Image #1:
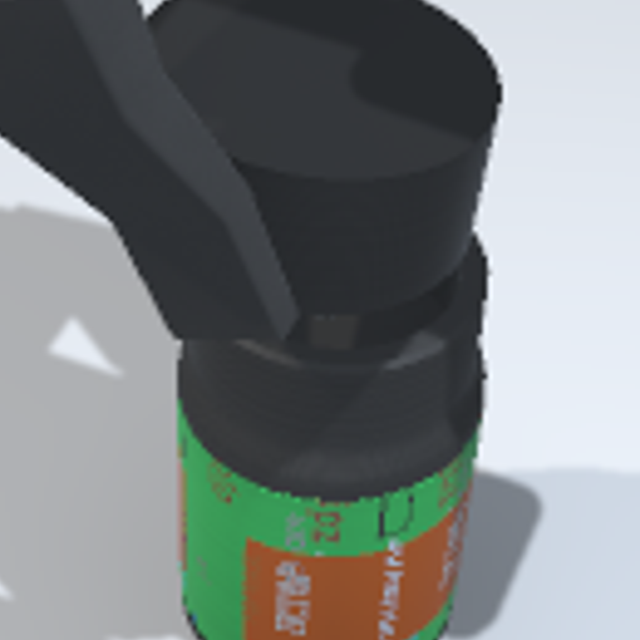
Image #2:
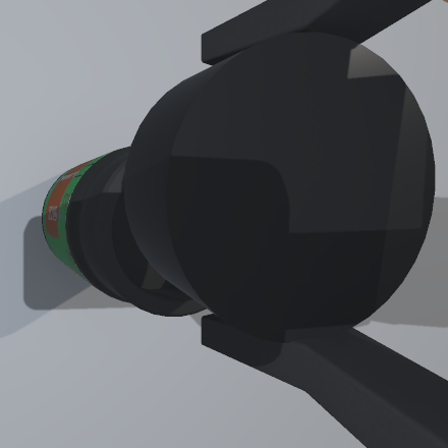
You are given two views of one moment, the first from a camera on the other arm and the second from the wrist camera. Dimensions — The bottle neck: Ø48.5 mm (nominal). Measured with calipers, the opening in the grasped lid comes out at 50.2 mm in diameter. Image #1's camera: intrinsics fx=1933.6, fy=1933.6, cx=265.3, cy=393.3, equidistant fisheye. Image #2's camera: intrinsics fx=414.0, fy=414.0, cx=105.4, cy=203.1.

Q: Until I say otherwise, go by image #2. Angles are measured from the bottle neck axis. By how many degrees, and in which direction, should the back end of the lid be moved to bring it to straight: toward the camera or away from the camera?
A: 3°, away from the camera

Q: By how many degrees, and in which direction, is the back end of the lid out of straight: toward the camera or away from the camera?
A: 3°, toward the camera

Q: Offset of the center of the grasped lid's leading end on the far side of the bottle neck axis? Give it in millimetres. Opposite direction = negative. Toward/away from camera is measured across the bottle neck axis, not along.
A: 3.0

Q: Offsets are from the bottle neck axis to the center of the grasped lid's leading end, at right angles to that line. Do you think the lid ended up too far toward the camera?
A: No

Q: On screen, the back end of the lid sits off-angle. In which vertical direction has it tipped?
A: Down

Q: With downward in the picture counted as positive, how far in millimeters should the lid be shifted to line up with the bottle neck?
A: +10.9 mm

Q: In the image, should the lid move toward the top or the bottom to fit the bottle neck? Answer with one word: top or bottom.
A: bottom
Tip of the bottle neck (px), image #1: [339, 260]
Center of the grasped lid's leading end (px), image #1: [298, 200]
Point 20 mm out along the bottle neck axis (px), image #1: [345, 165]
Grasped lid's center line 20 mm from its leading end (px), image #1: [314, 91]
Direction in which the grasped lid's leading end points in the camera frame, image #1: [-0.11, 0.72, 0.69]
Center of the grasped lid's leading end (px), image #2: [235, 186]
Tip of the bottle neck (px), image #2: [181, 228]
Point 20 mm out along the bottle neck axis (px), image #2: [221, 234]
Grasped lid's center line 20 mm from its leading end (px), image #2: [293, 191]
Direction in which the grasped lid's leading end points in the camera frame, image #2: [-0.23, -0.08, 0.97]
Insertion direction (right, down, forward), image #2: [-0.28, 0.00, 0.96]
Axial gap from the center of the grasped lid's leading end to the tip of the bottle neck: 20.3 mm
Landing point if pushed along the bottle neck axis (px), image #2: [192, 189]
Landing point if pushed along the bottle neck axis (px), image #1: [294, 297]
